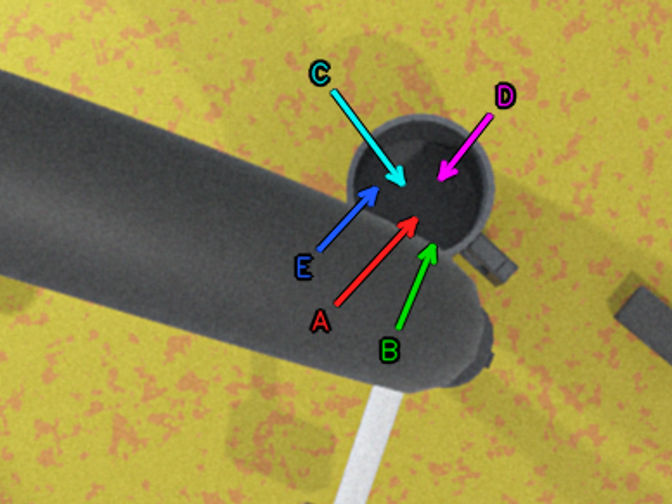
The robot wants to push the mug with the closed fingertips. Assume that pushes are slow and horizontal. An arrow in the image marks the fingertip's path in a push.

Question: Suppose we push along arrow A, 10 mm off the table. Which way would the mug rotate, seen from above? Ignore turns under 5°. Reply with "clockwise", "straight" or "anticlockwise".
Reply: straight
